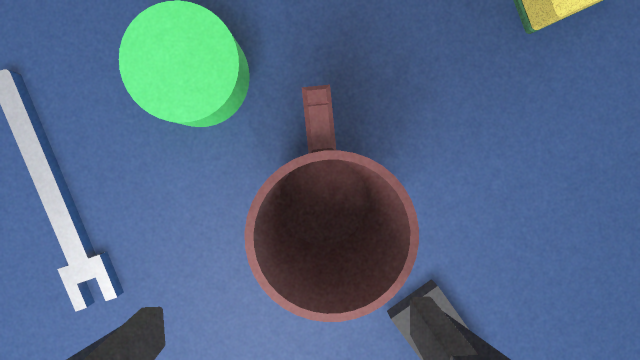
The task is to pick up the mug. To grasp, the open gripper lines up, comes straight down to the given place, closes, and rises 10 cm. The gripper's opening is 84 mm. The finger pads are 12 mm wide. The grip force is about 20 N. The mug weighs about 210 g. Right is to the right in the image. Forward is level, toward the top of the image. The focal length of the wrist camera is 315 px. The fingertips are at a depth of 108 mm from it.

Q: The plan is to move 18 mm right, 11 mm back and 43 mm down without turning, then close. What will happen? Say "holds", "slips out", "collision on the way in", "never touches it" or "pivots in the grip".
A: slips out

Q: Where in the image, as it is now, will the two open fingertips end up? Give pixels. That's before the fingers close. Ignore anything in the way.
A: (244, 300) and (418, 293)

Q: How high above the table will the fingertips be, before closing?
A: 76 mm
